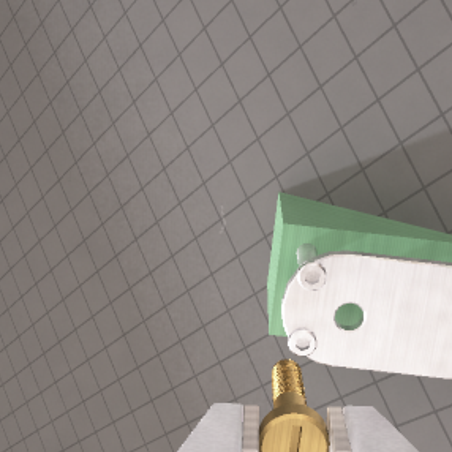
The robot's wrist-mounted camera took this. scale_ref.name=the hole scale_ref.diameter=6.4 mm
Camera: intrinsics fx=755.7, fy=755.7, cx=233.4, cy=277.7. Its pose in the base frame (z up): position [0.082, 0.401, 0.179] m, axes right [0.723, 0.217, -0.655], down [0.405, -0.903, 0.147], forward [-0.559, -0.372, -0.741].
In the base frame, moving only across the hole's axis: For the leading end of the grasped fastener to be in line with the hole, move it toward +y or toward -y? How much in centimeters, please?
+y, 0.75 cm
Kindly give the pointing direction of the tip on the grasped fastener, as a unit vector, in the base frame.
[-0.62, -0.12, -0.77]
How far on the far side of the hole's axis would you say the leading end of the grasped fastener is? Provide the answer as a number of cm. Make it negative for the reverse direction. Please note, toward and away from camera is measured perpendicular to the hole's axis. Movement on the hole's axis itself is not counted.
+0.11
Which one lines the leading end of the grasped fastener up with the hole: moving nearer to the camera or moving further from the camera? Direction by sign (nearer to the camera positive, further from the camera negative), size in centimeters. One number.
+0.11
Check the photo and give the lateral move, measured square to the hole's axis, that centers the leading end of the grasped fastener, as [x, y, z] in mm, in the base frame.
[9.9, 7.5, -8.9]
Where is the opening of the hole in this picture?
x=349, y=317
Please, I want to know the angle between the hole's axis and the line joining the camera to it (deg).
20.4 degrees
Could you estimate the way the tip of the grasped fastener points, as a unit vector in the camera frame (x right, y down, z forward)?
[0.03, -0.26, 0.97]
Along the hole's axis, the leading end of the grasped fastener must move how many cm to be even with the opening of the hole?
2.08 cm
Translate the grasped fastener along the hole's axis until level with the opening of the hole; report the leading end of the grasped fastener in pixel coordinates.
x=283, y=335
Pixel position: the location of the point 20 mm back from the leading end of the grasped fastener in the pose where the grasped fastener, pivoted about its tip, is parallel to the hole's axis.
x=289, y=419
